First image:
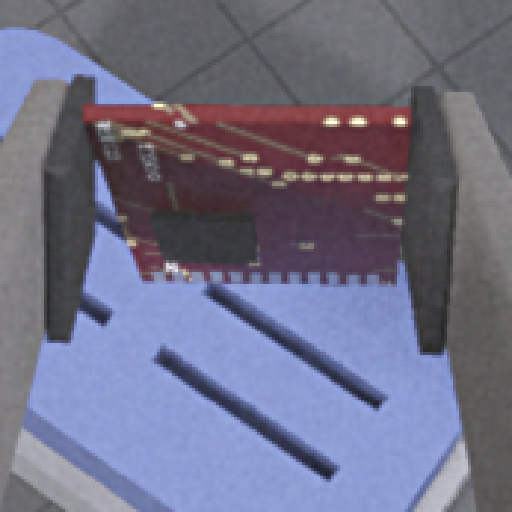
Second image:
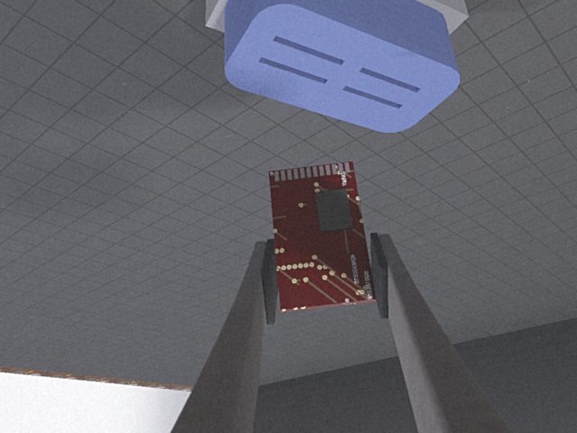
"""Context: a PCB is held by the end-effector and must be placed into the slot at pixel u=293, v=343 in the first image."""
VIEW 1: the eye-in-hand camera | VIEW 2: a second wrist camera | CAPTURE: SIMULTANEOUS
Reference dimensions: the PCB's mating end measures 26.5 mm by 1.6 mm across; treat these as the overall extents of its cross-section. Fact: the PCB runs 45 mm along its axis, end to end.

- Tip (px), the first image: (268, 277)
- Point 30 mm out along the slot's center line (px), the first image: (295, 275)
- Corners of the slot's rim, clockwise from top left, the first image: (212, 277), (387, 395), (377, 411), (201, 292)
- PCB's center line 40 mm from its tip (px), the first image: (249, 136)
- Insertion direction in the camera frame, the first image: [0.01, 0.36, 0.93]
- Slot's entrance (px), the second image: (294, 71)
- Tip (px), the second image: (310, 167)
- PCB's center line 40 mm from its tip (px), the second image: (326, 288)
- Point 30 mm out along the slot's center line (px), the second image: (299, 141)
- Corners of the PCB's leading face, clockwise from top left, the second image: (268, 170), (352, 160), (352, 163), (268, 173)
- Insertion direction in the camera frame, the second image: [-0.05, -0.89, 0.45]
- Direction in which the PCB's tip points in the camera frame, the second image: [-0.09, -0.89, 0.45]
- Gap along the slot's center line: 43 mm
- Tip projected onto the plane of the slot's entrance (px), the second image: (301, 62)
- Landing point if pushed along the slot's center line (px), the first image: (270, 375)
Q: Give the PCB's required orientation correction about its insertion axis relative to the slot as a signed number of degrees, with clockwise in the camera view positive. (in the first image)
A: 33.2°
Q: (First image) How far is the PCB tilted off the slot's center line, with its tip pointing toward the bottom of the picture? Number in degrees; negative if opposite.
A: 0.2
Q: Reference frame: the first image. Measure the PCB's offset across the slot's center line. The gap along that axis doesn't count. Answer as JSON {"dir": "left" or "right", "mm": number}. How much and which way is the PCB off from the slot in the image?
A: {"dir": "left", "mm": 3}
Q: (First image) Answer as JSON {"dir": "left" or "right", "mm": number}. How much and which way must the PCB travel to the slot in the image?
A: {"dir": "right", "mm": 3}
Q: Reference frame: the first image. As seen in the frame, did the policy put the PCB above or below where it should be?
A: Below
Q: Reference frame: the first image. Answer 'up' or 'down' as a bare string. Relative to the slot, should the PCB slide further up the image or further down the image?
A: up
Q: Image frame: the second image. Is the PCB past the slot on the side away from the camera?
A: No
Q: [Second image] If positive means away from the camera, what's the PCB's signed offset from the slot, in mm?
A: -4 mm
